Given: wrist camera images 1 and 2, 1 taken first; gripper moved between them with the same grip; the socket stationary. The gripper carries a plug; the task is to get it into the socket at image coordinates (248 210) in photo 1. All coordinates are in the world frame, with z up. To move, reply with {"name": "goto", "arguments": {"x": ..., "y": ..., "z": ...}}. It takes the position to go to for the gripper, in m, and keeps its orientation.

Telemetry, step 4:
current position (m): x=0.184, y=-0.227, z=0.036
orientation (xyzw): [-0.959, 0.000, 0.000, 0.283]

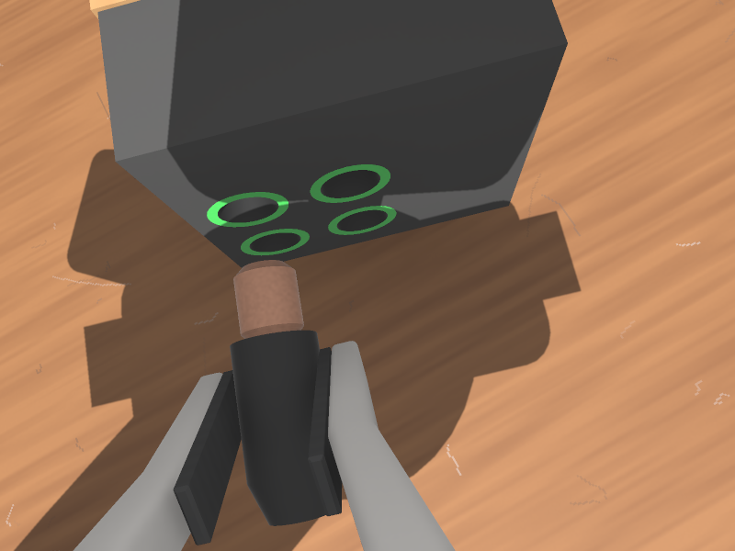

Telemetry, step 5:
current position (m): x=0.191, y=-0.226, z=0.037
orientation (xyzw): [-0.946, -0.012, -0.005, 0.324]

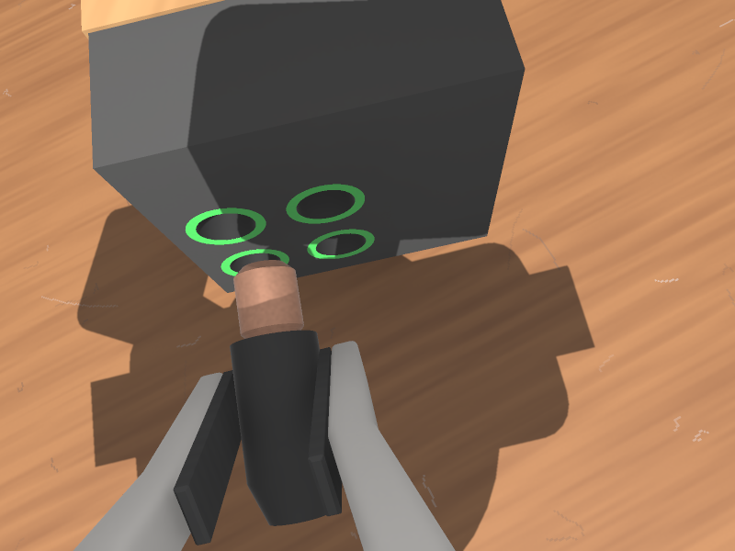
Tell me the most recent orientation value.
[-0.946, -0.012, -0.005, 0.324]
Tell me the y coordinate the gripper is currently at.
-0.226
